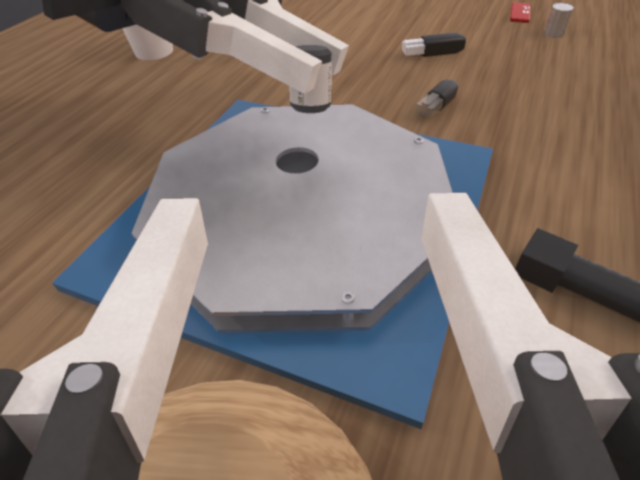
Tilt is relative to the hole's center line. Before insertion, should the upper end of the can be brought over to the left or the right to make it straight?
left
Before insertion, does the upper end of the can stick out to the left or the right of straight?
right
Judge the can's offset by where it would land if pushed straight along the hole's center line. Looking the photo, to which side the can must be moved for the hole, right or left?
Left
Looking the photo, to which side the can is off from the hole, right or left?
Right
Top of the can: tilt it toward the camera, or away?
Toward
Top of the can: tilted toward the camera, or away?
Away
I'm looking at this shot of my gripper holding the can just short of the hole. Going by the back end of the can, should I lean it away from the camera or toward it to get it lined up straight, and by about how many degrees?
Toward the camera, 15°
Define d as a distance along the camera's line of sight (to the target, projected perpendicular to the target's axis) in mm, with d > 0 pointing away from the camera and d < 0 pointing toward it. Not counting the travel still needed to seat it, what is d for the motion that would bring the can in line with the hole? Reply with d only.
-8
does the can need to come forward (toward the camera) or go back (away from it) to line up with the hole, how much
forward, 8 mm
